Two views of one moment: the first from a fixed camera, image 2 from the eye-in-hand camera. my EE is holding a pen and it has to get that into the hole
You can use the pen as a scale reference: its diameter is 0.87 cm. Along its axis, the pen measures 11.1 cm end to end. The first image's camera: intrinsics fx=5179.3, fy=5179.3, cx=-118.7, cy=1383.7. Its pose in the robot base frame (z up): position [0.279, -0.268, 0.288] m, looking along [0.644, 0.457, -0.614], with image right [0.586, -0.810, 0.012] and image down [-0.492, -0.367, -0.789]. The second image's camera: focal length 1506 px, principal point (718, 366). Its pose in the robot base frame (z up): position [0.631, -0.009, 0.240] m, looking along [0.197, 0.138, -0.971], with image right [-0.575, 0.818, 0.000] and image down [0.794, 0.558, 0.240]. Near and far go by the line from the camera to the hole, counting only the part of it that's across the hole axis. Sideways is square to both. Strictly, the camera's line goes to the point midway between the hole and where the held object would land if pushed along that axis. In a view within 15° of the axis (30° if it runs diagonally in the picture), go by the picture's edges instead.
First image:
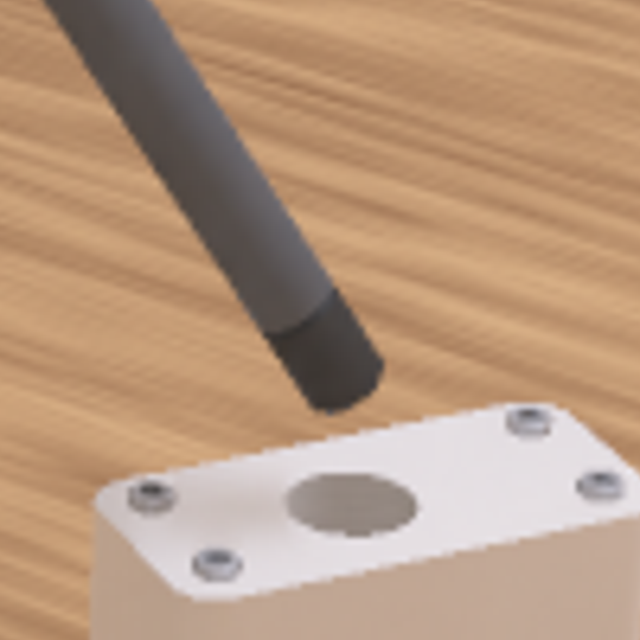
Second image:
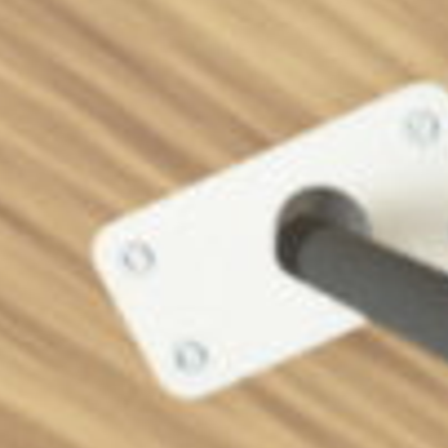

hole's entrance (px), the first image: (351, 504)
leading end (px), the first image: (352, 392)
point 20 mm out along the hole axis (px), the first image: (364, 323)
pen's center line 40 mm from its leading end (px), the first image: (142, 69)
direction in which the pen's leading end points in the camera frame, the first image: [0.55, 0.68, 0.48]
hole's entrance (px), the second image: (322, 234)
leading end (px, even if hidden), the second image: (302, 245)
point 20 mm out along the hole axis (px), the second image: (281, 259)
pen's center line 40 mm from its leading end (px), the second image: (430, 308)
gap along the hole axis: 12.7 mm
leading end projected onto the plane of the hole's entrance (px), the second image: (327, 230)
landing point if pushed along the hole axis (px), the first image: (344, 506)

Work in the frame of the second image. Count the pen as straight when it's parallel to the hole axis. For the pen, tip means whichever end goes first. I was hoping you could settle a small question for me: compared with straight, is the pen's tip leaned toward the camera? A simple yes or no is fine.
No

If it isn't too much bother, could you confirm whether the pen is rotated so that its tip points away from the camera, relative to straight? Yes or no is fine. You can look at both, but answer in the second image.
Yes

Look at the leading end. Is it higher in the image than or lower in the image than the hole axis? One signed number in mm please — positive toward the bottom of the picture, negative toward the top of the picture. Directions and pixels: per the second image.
0.0

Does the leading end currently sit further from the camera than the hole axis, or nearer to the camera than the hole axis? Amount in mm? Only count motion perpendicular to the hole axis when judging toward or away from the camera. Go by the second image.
nearer, 0.9 mm

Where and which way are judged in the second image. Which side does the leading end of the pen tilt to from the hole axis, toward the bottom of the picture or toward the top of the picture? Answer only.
up

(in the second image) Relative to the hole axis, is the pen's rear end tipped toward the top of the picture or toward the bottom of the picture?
down

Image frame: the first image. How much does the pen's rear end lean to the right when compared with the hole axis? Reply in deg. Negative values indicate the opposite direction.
-34

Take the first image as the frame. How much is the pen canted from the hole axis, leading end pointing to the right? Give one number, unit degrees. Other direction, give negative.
34
